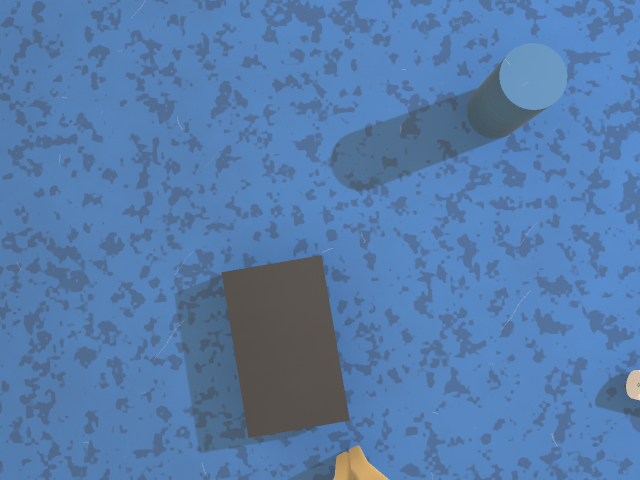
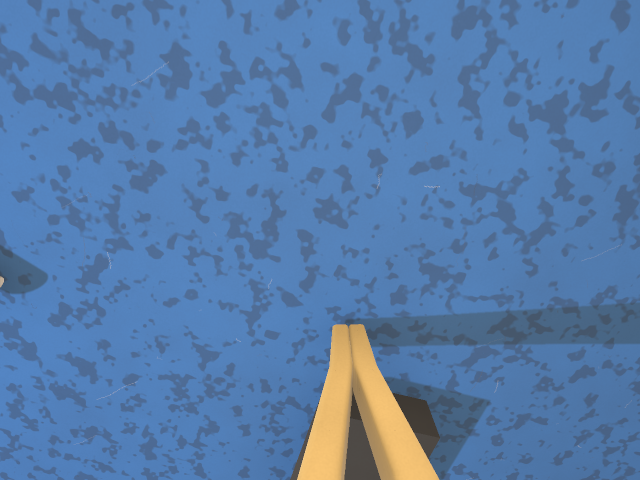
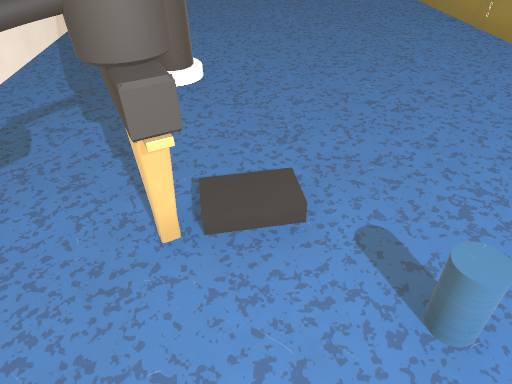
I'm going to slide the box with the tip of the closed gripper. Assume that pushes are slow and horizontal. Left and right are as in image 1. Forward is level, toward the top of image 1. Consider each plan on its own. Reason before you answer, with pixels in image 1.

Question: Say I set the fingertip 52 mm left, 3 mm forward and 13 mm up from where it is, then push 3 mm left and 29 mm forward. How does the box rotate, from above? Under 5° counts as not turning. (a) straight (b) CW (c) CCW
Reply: Center of mass: [286, 343]
Path: [257, 465] to [253, 410]
Looking along the push, its line passes 21 mm left of the center of mass.
Pushing on the left turns it clockwise.
Answer: b

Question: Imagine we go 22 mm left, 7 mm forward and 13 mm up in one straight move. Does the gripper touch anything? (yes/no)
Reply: Path of the gripper's tip: [353, 463] to [314, 459]
Height above the table: 4 mm to 17 mm
Nothing is in the way.
Answer: no

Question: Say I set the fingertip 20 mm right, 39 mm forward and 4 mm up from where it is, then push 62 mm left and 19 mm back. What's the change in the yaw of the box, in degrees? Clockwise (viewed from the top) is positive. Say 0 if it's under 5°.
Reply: Center of mass: [286, 343]
Path: [390, 394] to [279, 428]
Looking along the push, its line passes 44 mm left of the center of mass.
Pushing on the left turns it clockwise.
Answer: 40

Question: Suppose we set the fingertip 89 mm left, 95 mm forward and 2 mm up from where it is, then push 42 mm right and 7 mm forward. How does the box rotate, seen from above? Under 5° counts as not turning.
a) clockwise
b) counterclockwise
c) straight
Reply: Center of mass: [286, 343]
Path: [195, 294] to [269, 281]
Looking along the push, its line passes 35 mm left of the center of mass.
Pushing on the left turns it clockwise.
Answer: a
